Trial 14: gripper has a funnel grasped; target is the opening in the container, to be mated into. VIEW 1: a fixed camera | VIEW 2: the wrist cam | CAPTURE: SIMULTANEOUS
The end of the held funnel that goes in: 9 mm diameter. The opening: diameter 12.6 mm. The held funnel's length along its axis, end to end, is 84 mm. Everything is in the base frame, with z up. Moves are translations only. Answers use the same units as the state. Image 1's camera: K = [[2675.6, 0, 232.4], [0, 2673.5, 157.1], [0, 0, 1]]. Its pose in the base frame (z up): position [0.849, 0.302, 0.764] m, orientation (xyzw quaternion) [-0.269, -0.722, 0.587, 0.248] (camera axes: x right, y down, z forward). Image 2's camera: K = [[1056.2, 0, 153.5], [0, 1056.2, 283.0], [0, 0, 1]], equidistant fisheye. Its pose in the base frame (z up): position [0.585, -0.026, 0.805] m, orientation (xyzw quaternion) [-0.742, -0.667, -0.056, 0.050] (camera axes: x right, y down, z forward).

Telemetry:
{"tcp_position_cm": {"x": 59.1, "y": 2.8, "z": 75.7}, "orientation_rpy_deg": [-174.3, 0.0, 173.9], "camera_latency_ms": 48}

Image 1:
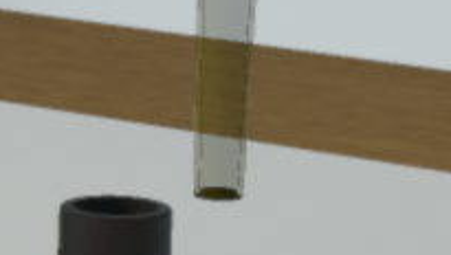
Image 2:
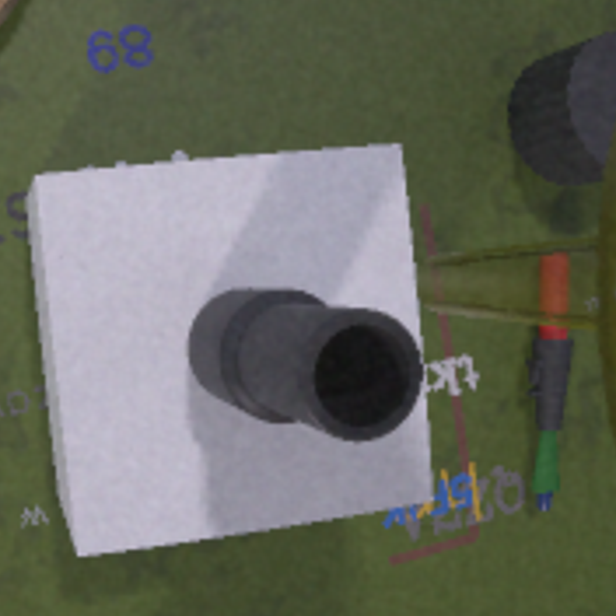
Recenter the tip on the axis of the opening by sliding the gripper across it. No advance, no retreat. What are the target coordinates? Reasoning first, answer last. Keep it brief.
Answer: Now at {"x": 59.1, "y": 2.8, "z": 75.7}
Move by {"x": 1.0, "y": -1.1, "z": 0.0}
x: 59.1 + 1.0 = 60.1
y: 2.8 - 1.1 = 1.7
z: 75.7 + 0.0 = 75.7
Answer: {"x": 60.1, "y": 1.7, "z": 75.7}
